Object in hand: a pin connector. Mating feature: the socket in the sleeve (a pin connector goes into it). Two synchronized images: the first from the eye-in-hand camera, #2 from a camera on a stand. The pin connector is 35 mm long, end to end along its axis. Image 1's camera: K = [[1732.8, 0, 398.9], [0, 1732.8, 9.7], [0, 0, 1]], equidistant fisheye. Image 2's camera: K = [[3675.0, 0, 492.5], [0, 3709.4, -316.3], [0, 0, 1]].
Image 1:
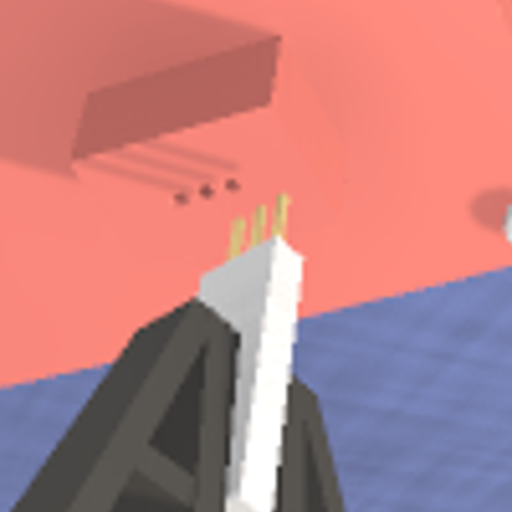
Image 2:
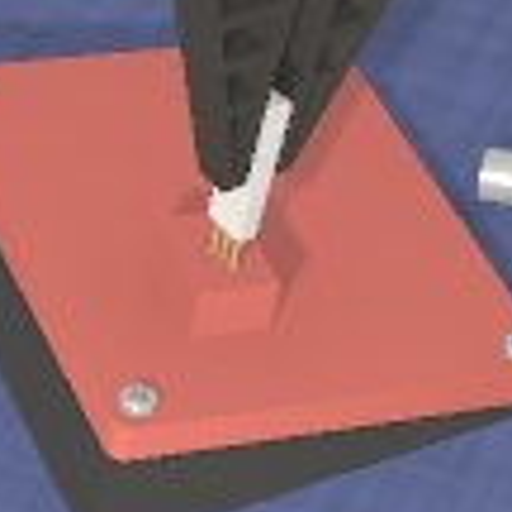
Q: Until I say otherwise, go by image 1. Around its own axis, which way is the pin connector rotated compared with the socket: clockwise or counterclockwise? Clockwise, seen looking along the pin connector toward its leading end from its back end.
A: counterclockwise
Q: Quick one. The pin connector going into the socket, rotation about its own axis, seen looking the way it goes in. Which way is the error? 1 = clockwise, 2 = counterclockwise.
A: 2
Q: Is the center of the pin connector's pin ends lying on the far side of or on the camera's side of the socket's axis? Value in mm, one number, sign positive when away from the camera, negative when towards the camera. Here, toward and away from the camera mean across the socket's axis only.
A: -1.1
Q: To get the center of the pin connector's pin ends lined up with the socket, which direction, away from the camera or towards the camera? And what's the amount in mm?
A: away, 1.1 mm
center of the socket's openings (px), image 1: (205, 193)
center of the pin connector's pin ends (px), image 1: (261, 208)
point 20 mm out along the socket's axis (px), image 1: (176, 360)
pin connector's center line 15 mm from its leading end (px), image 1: (242, 330)
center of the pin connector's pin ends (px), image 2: (221, 260)
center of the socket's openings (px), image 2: (217, 250)
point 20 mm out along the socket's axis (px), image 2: (239, 156)
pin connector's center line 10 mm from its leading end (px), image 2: (234, 213)
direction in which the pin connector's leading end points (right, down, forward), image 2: [-0.25, 0.86, 0.45]
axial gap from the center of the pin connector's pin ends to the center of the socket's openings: 2.0 mm
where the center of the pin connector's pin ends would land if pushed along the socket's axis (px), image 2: (219, 270)
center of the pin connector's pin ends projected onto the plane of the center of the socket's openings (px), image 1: (263, 193)
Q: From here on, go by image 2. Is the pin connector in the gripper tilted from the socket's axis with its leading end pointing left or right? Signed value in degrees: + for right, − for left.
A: -2
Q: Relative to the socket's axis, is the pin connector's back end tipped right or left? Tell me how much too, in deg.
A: right, 2°
